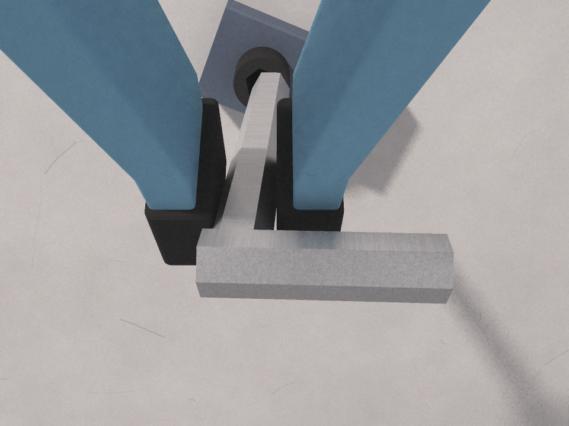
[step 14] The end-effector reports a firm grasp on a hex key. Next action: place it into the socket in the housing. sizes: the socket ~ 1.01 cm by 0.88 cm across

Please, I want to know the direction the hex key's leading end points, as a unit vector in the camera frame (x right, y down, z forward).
[0.04, -0.47, 0.88]
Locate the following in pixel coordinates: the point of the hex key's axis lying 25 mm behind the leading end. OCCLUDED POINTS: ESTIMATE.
(264, 120)
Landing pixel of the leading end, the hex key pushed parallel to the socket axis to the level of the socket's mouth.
(272, 61)
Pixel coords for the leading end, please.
(271, 87)
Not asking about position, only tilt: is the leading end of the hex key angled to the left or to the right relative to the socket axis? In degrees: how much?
2.6° right
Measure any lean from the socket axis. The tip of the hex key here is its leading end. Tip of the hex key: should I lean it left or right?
Left.
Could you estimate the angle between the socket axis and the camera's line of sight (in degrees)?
17.6
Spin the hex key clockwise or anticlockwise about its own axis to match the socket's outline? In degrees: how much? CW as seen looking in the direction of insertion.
22.2° clockwise
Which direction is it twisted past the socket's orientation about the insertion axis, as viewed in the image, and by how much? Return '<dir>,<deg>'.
counterclockwise,22.2
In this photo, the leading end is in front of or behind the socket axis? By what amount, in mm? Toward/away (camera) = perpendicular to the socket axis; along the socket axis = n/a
7.4 mm in front
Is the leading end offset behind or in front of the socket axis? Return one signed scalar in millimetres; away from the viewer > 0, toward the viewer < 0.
-7.4
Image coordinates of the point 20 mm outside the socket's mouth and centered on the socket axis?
(259, 107)
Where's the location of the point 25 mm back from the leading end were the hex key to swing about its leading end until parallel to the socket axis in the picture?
(269, 122)
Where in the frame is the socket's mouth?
(261, 84)
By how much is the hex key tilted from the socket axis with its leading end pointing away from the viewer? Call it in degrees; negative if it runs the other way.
0.8
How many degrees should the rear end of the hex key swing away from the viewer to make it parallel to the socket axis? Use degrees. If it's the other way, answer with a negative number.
0.8
